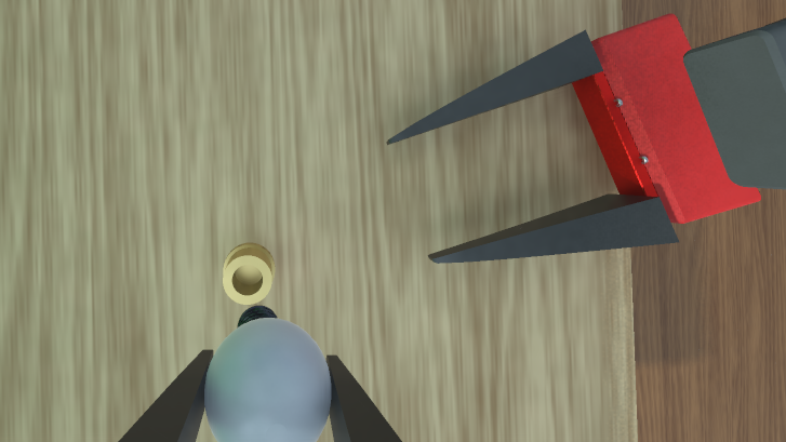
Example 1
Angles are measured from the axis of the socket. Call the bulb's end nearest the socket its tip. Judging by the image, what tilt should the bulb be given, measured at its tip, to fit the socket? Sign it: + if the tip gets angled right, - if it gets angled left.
6°
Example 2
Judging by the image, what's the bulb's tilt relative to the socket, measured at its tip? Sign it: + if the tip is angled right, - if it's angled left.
-6°
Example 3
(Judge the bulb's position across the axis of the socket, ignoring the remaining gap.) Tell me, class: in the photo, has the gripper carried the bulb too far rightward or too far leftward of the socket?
It has carried it too far rightward.
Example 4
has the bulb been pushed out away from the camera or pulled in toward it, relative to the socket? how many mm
pulled in toward the camera, 6.3 mm
